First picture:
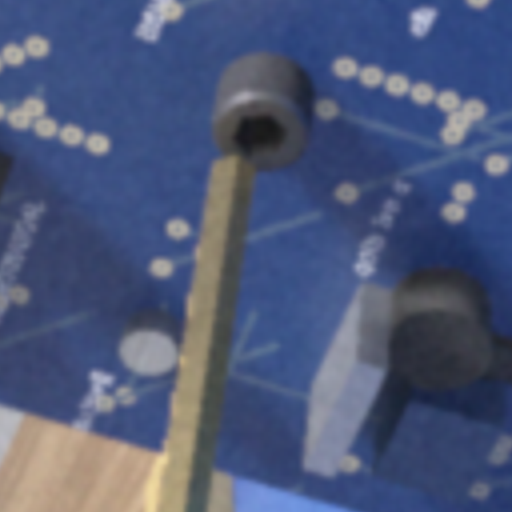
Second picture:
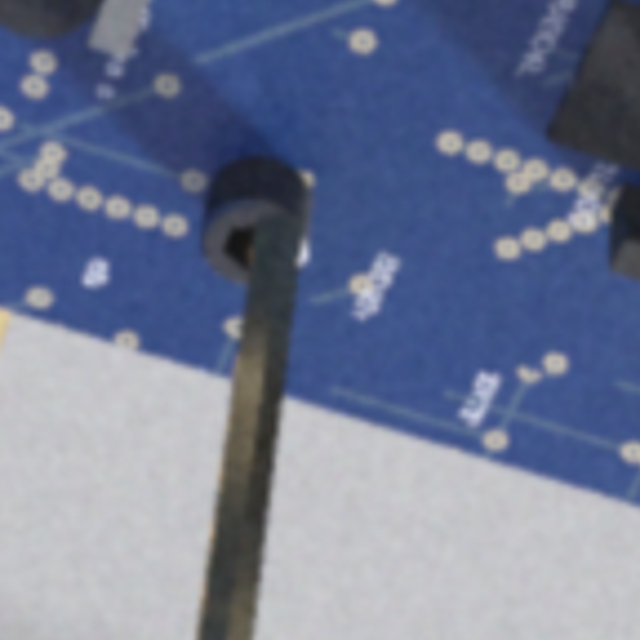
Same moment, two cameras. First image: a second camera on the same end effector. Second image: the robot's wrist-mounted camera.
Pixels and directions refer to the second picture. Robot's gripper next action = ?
Turn the held part 7° clockwise, as seen from its tail end. Move the held part 1 mm left and 2 mm farther from the camera. Then push it straight in.
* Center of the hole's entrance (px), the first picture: (260, 135)
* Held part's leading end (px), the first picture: (233, 172)
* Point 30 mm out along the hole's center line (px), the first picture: (216, 444)
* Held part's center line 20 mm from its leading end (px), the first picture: (202, 372)
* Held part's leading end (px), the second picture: (279, 231)
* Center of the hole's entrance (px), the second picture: (252, 247)
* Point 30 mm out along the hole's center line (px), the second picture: (201, 596)
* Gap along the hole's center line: 1 mm
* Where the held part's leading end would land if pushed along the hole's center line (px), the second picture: (281, 218)
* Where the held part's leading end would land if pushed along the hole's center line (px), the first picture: (235, 161)
